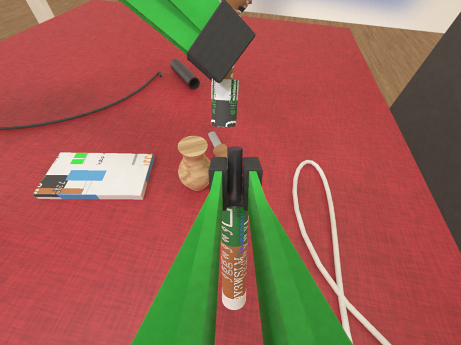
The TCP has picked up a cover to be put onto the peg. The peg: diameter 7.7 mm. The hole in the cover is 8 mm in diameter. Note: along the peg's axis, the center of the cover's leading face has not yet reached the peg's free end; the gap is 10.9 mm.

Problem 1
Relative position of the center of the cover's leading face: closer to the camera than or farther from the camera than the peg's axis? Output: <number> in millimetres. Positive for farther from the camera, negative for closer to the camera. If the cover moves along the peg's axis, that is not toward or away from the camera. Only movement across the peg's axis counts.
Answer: 1

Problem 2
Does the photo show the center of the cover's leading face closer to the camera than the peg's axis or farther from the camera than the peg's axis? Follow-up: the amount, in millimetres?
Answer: 1 mm farther

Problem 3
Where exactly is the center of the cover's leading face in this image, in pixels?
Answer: [223, 125]

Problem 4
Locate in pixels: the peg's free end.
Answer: [235, 148]

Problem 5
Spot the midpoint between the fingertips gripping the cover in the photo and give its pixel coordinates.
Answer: [231, 61]

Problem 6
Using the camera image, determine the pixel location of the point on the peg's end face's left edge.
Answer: [227, 148]

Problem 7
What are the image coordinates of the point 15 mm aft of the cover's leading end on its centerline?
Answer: [224, 91]

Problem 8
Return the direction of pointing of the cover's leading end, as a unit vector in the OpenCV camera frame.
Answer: [-0.05, 0.92, 0.40]

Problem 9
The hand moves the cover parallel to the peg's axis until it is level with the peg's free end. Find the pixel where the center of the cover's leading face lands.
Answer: [223, 147]

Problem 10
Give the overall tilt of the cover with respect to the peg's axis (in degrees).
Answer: 3
